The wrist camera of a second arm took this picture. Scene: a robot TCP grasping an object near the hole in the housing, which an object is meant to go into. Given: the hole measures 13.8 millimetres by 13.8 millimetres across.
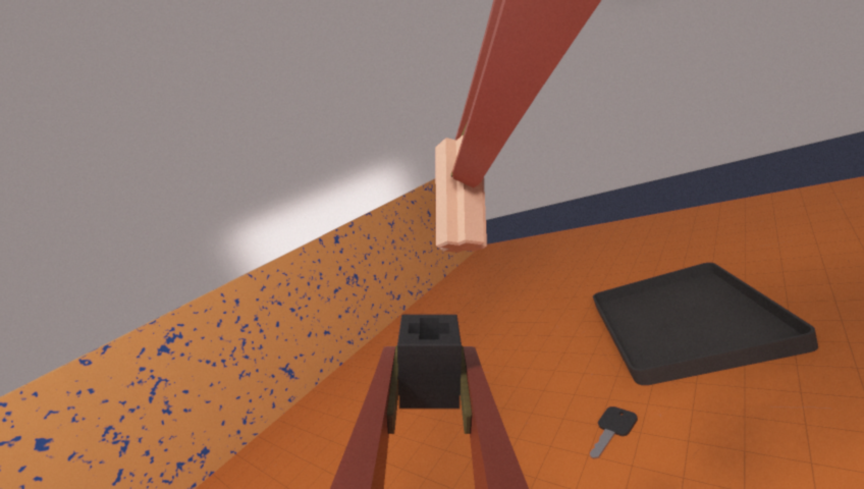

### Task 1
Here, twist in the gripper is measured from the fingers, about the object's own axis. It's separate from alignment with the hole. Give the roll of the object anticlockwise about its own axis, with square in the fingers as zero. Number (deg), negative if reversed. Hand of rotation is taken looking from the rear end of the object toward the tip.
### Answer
28
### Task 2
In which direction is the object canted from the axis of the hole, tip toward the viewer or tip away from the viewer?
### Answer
toward
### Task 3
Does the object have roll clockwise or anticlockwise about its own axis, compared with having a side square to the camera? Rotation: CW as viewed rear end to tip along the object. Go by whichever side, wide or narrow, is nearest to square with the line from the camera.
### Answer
anticlockwise
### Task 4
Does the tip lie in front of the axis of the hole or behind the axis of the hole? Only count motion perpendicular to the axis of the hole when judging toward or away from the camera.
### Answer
in front
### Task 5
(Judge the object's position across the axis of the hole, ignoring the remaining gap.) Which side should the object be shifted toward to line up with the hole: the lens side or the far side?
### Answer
the far side
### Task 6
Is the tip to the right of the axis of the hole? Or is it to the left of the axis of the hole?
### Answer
right
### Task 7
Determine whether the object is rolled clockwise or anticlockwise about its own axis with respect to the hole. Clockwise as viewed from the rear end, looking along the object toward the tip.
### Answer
anticlockwise
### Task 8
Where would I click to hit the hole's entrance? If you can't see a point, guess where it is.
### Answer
[429, 328]
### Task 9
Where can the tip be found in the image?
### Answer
[461, 247]
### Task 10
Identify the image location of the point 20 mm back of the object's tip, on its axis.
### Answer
[460, 184]
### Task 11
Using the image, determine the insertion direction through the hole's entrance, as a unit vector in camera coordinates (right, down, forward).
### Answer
[0.00, 0.95, 0.32]
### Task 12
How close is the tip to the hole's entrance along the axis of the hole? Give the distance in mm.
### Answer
29.0 mm
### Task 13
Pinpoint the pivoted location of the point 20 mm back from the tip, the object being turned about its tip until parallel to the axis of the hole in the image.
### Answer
[463, 179]
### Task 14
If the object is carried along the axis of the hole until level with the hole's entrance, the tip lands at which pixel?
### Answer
[459, 334]
